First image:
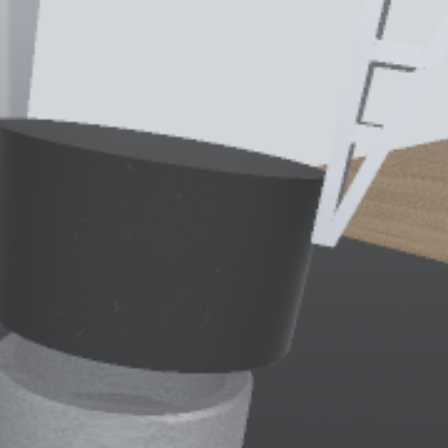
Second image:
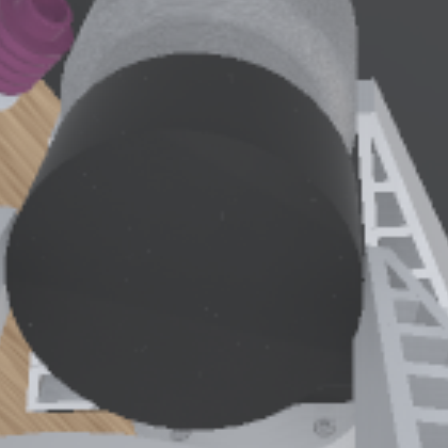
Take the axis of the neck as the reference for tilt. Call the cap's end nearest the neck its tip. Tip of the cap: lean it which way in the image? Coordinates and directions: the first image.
Right
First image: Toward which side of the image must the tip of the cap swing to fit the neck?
Right
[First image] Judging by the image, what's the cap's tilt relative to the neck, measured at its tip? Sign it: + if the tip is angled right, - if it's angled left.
-2°
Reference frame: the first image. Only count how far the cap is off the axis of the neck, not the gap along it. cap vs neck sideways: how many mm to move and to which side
2.4 mm, left
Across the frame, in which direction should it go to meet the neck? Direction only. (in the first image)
left
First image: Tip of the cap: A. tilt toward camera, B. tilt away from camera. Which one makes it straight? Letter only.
B
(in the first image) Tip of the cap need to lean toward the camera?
No
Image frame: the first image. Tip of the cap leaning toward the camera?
Yes
